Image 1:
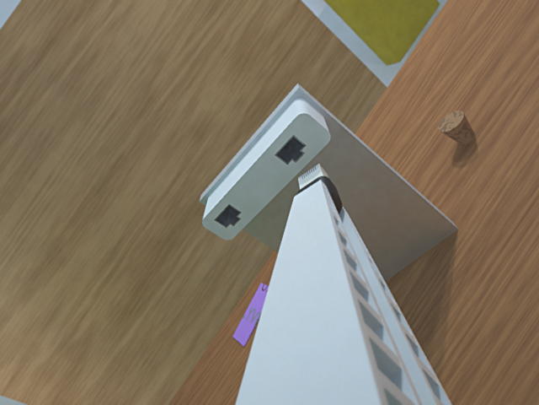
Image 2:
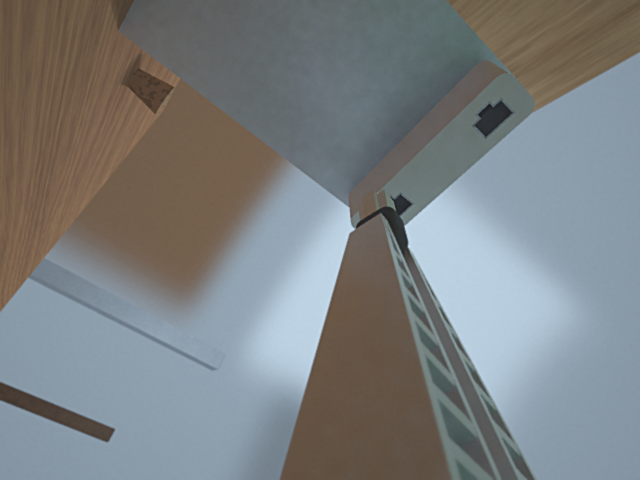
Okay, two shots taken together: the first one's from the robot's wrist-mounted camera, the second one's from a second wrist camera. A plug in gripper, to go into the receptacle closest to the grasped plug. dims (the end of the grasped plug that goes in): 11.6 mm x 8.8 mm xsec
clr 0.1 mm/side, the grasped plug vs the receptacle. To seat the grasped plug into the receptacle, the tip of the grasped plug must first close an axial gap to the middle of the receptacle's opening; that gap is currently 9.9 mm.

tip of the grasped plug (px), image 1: [312, 175]
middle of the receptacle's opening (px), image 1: [290, 150]
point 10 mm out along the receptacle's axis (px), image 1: [291, 159]
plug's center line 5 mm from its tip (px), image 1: [313, 180]
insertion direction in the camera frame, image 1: [-0.01, -0.54, 0.84]
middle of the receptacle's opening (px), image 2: [395, 208]
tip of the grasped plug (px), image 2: [375, 203]
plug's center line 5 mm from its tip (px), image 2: [376, 210]
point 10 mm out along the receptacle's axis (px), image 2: [399, 221]
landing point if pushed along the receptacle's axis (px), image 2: [373, 191]
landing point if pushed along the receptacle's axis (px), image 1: [310, 165]
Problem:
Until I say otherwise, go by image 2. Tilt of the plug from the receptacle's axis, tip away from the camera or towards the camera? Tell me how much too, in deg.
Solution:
towards, 1 deg
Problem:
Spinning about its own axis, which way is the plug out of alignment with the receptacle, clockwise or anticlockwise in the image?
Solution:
It's out clockwise.
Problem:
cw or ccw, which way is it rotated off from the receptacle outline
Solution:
cw
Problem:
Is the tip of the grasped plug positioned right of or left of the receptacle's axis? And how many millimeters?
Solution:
left, 7.0 mm
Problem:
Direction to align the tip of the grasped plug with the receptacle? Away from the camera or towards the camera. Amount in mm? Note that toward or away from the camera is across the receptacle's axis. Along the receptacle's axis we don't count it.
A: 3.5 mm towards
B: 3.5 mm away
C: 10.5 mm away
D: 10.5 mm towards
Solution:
C
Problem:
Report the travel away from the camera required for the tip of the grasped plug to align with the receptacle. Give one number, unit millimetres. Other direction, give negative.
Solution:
+10.5
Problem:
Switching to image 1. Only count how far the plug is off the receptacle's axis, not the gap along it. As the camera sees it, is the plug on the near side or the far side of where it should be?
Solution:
the far side
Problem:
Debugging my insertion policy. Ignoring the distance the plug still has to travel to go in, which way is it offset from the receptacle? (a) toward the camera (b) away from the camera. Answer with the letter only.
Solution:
b
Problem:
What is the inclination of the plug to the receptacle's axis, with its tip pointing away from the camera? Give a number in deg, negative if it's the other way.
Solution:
+1
